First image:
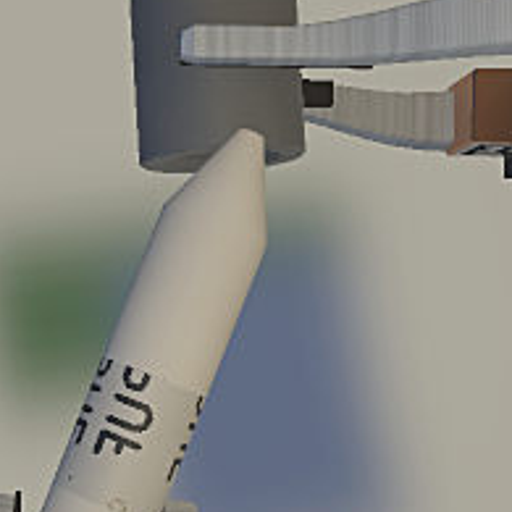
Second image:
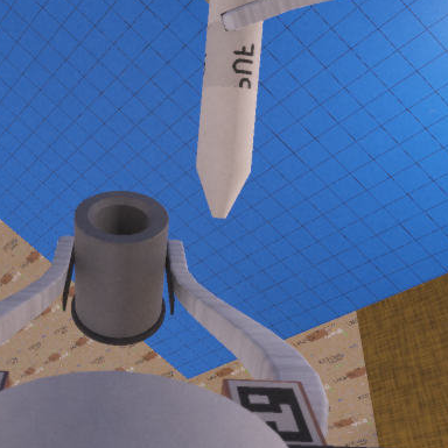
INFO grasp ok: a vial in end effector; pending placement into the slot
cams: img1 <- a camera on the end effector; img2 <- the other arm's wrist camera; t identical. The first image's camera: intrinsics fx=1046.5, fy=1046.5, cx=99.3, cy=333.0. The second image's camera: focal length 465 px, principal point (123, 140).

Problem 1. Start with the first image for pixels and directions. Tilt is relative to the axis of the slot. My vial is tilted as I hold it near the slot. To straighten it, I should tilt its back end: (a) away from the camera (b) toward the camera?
a

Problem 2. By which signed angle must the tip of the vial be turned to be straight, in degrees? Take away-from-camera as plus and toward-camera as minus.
-7°

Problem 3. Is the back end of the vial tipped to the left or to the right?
left

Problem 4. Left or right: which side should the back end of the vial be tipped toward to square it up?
Right

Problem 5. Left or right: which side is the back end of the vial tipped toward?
Left

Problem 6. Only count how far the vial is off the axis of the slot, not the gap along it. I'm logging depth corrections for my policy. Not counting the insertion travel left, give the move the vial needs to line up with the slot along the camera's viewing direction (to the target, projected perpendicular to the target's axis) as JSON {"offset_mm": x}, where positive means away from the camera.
{"offset_mm": 31}

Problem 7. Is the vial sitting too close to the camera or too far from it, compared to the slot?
Too close

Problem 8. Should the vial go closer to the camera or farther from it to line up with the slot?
Farther

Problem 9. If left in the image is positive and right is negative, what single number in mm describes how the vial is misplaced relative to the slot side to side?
-5 mm
